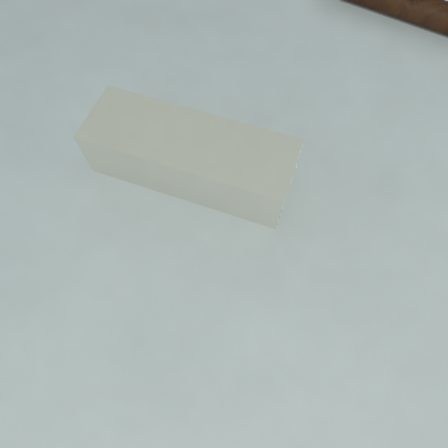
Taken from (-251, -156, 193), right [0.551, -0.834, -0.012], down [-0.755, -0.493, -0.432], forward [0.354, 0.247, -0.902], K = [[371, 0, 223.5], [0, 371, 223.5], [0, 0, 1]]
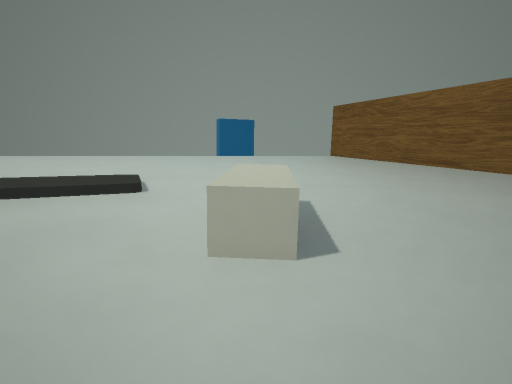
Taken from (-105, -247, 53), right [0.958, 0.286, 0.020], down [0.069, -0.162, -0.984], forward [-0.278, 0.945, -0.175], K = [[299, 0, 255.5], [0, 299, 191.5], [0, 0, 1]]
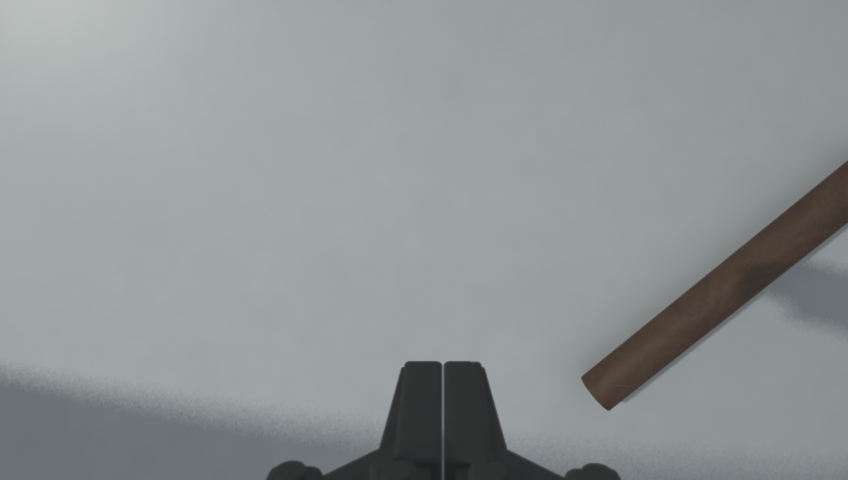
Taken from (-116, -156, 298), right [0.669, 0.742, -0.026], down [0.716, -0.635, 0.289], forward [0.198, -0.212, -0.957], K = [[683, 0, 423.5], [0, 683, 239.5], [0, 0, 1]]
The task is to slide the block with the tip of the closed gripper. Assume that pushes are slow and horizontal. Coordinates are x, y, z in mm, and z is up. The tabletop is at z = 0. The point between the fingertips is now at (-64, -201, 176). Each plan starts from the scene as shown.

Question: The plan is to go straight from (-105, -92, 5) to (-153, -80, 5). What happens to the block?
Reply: It slides, and turns clockwise by about 30° (seen from above).

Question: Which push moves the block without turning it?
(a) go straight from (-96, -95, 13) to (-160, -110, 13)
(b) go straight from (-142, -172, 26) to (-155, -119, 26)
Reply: (b)

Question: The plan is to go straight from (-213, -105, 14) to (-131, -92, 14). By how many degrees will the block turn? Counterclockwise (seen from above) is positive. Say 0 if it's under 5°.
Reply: 43

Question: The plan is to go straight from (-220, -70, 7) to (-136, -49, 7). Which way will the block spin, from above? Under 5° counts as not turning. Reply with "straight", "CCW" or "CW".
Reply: CW

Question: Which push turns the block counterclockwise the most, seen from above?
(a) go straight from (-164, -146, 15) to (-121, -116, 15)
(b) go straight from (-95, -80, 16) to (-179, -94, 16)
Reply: (a)

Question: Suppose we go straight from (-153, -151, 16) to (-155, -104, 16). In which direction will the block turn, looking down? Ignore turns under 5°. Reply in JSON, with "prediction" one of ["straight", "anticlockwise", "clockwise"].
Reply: {"prediction": "straight"}
